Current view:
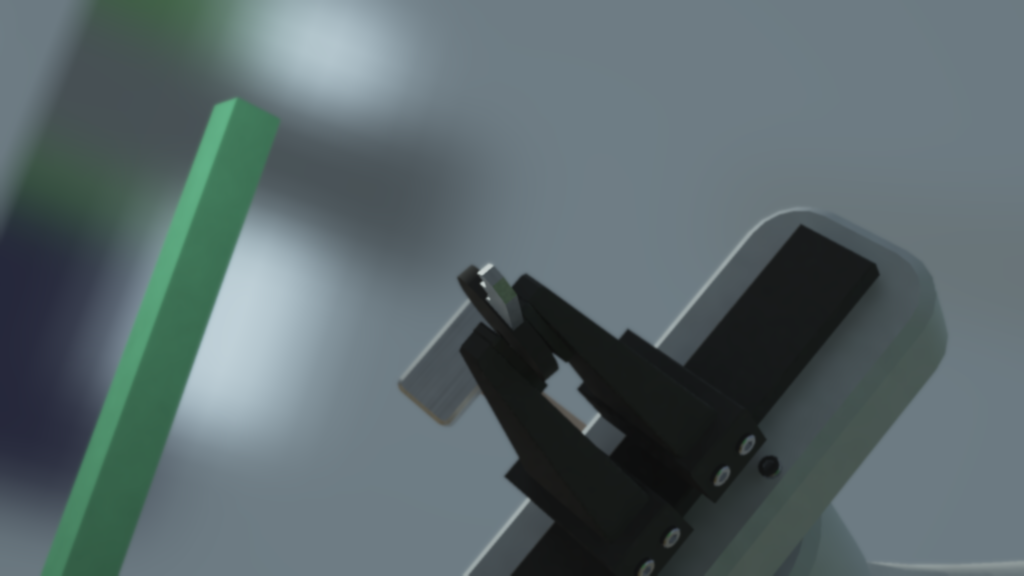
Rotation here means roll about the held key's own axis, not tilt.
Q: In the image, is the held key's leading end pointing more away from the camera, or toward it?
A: Toward
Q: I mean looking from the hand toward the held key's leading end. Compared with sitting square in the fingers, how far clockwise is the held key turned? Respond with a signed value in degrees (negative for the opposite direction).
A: -8.7
